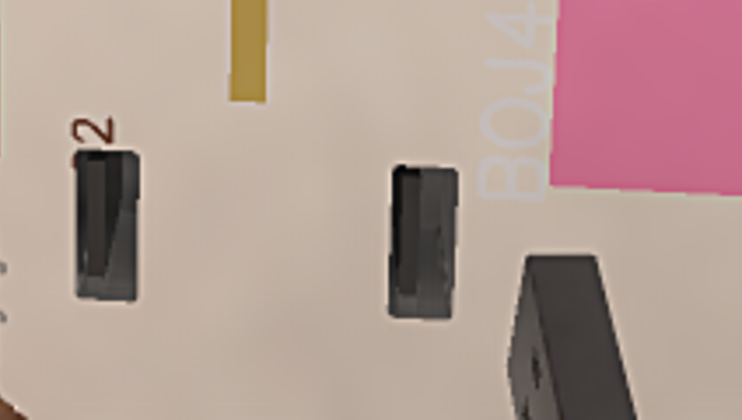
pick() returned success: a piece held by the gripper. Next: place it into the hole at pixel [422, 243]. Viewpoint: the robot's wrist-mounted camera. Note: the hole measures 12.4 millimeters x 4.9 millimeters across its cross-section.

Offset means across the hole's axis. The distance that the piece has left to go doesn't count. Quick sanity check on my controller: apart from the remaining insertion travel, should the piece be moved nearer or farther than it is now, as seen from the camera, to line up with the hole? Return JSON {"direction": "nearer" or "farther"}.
{"direction": "farther"}

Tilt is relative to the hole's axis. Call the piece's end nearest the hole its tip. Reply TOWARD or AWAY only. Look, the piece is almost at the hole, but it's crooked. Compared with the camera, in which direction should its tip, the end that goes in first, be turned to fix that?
AWAY

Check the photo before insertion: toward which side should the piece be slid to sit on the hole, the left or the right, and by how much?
The left, 7.8 mm
